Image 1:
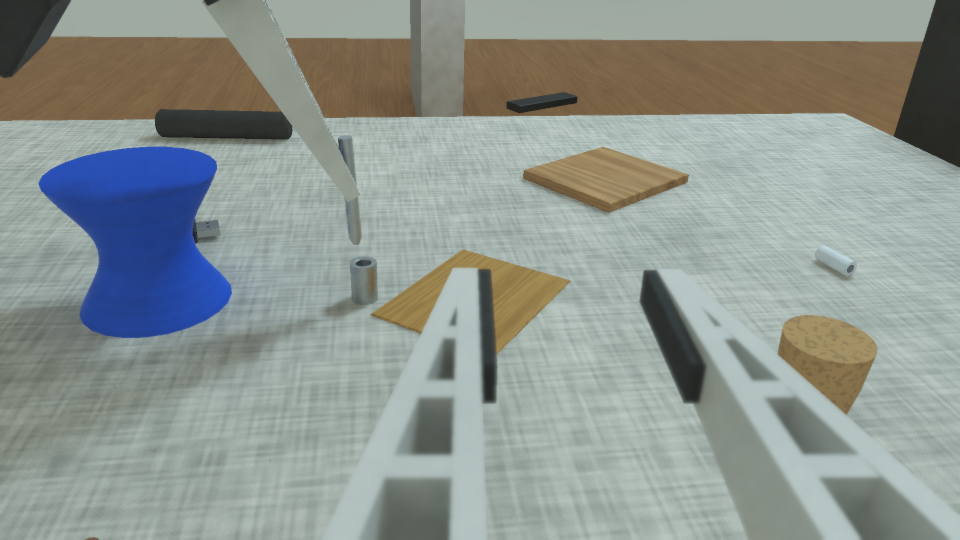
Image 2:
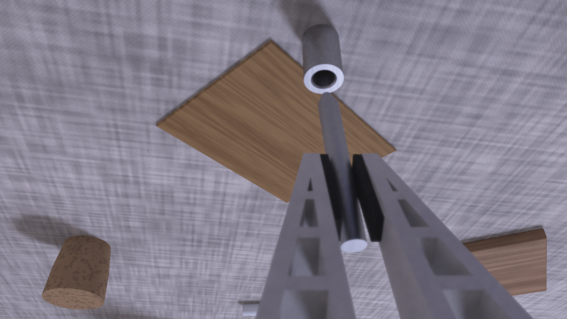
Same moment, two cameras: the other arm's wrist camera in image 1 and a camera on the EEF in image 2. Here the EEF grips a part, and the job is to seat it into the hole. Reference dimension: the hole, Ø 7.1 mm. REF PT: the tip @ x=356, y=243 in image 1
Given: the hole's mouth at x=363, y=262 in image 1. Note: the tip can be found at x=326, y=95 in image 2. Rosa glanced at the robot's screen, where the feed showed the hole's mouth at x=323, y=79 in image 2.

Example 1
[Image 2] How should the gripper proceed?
Tilt the part's rear end 4° left, pivoting on its tip. Move the part 3 mm to the far side. Then guide it straight in.
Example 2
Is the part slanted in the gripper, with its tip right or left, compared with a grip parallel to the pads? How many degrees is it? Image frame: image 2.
left, 3°
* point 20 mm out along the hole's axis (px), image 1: x=361, y=222
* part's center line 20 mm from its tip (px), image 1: x=351, y=202
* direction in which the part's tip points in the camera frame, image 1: [0.02, 0.90, 0.43]
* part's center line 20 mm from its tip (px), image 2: x=335, y=147
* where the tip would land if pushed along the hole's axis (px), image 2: x=324, y=72
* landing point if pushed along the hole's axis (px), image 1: x=357, y=263
